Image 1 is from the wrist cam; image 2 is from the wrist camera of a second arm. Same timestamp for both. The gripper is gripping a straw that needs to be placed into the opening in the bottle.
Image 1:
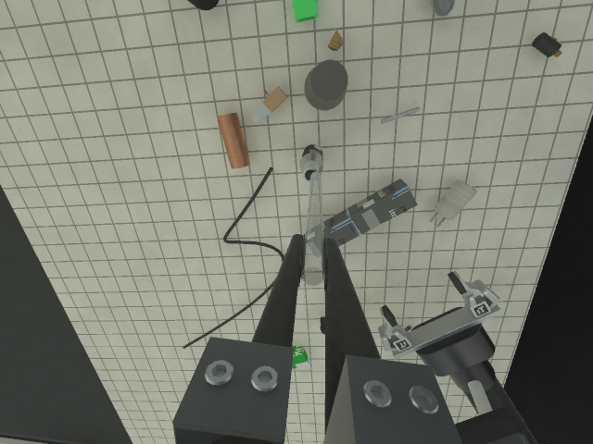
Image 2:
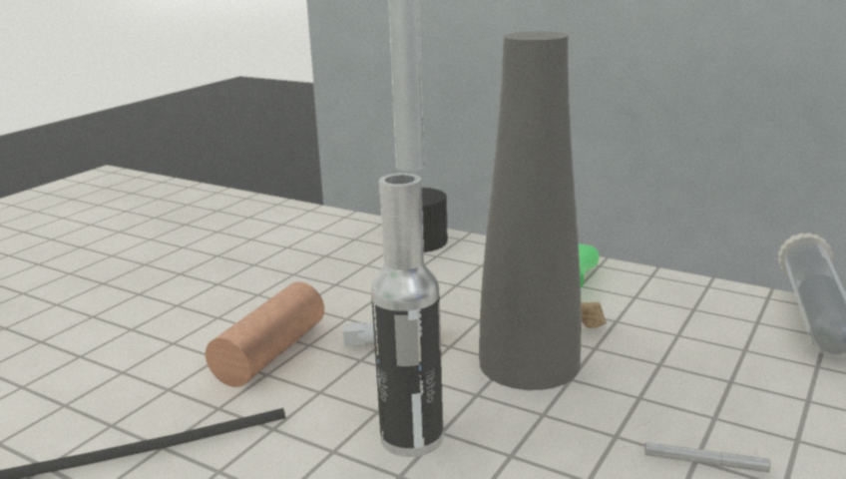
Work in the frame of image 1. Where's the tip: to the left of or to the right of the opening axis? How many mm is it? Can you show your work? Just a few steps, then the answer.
Tip at (315,177), opening at (310,175)
Gap along the axis ≈ 5.2 mm
Pushed straight in, it lands at (315,175)
Its miss has a component of 5.3 px right
Scale that way ≈ 1.1 px/mm
Offset = 5.3 / 1.1 = 4.8 mm
Answer: 4.8 mm right
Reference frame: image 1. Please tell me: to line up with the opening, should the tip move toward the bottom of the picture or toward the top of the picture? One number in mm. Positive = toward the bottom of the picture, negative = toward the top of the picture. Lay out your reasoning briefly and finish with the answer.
Tip at (315,177), opening at (310,175)
Gap along the axis ≈ 5.2 mm
Pushed straight in, it lands at (315,175)
Its miss has a component of 0.2 px toward the bottom of the picture
Scale that way ≈ 1.08 px/mm
Offset = 0.2 / 1.08 = 0.2 mm
Answer: -0.2
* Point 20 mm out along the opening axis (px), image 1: (310,181)
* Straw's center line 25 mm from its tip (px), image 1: (315,184)
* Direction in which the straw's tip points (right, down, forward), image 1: [0.06, -0.40, 0.91]
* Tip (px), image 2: (410,166)
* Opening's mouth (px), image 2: (400,179)
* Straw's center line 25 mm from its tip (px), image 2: (407,93)
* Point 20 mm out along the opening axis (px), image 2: (397,122)
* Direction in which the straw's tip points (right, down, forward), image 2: [0.03, 0.93, 0.37]
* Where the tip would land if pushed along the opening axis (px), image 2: (411,181)
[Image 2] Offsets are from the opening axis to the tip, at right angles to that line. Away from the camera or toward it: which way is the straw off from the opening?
toward
